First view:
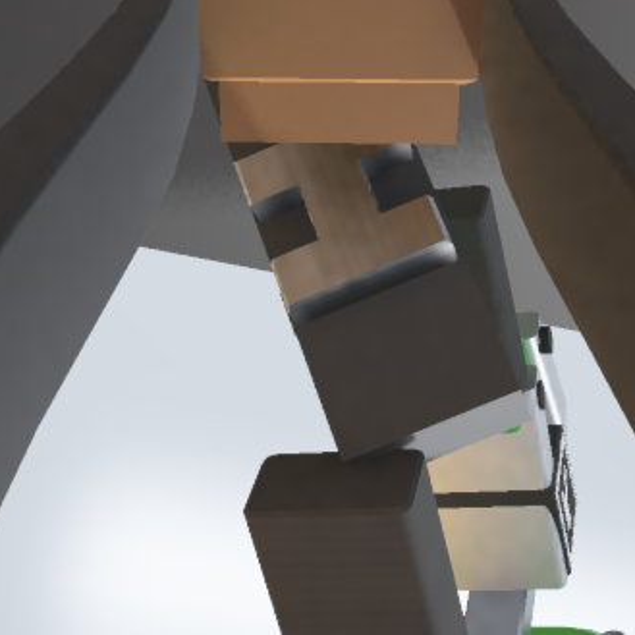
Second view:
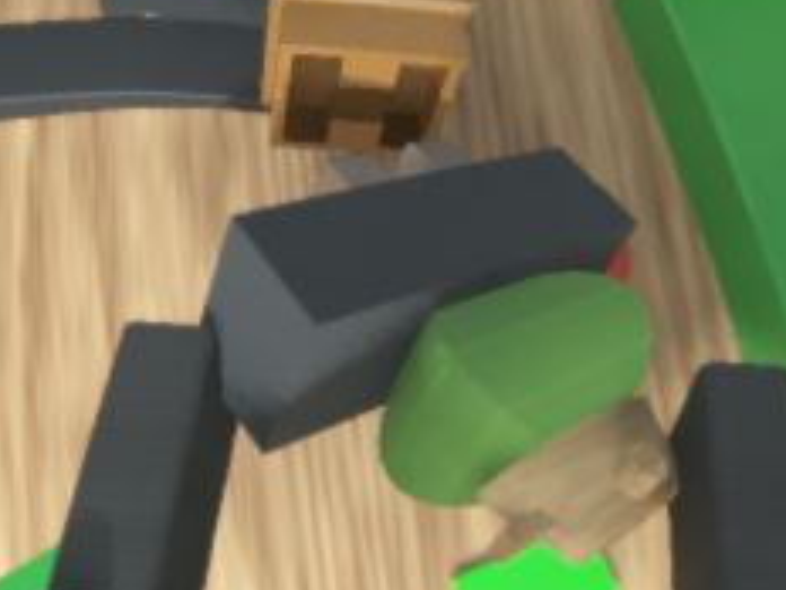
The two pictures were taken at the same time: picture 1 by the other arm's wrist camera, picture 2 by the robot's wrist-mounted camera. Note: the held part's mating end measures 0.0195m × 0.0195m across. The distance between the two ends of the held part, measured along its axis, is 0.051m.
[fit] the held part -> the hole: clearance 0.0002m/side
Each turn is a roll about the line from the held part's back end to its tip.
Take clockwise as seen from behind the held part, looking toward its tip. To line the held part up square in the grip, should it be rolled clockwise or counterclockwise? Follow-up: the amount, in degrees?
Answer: counterclockwise, 26 degrees
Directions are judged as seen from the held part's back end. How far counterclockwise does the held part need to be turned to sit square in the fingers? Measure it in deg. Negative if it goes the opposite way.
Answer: 26
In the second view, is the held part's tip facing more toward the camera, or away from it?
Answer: away
